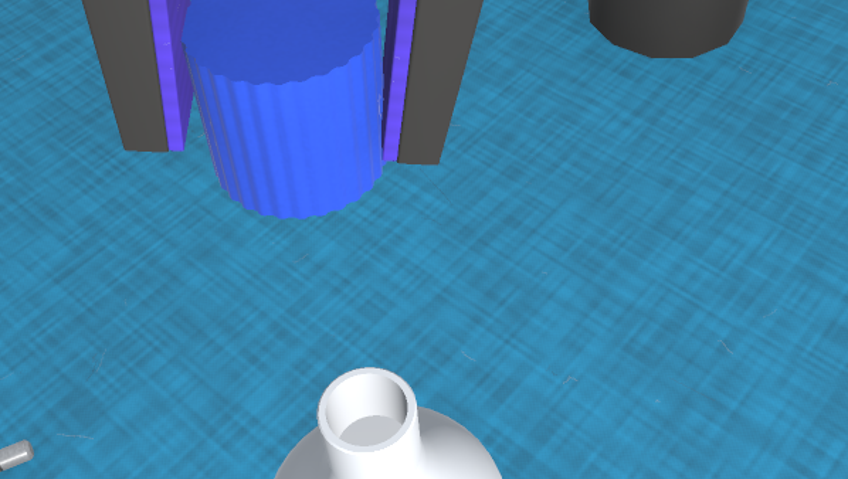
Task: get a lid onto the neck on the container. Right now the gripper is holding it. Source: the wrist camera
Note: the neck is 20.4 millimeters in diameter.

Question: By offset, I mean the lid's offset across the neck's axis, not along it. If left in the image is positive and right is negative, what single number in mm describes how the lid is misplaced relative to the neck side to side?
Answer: +2.5 mm
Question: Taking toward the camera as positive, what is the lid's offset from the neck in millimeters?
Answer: -3.4 mm
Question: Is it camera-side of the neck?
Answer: No.
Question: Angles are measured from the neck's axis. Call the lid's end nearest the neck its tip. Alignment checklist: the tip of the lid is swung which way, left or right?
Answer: left
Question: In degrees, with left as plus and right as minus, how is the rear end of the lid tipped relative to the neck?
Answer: -2°
